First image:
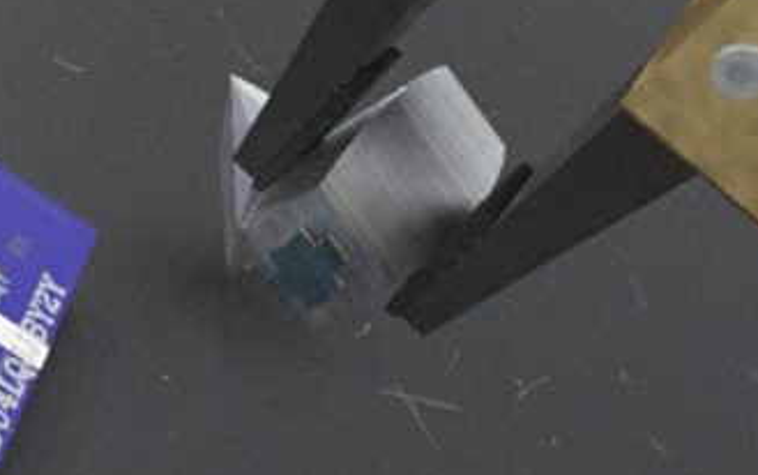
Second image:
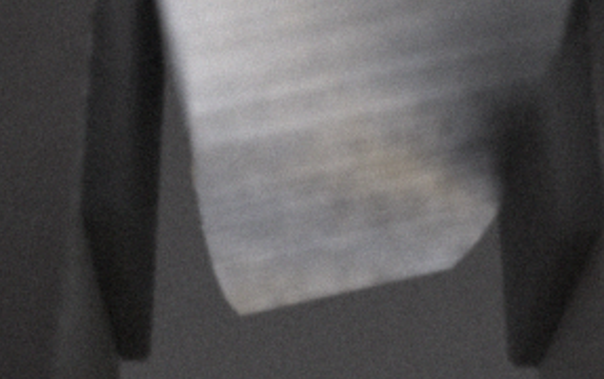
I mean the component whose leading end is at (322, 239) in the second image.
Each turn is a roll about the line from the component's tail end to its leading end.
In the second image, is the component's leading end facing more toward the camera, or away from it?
Away
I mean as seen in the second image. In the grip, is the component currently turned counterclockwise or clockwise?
Counterclockwise
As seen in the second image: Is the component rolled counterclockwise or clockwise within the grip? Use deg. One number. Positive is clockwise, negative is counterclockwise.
-13.5
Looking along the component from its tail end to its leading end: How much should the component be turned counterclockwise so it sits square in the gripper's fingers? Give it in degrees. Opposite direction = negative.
-13.5
